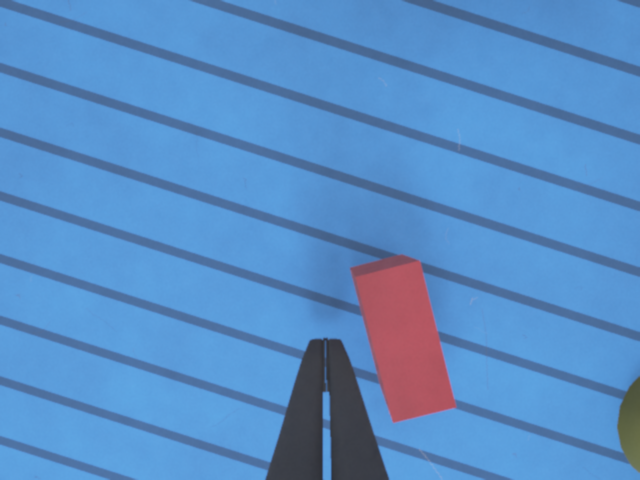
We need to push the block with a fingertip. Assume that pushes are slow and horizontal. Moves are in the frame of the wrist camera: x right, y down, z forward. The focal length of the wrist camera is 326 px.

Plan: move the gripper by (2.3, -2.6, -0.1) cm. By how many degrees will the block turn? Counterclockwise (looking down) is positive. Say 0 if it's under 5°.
-33

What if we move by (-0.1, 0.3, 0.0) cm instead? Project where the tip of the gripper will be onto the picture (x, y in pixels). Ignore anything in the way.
(323, 348)
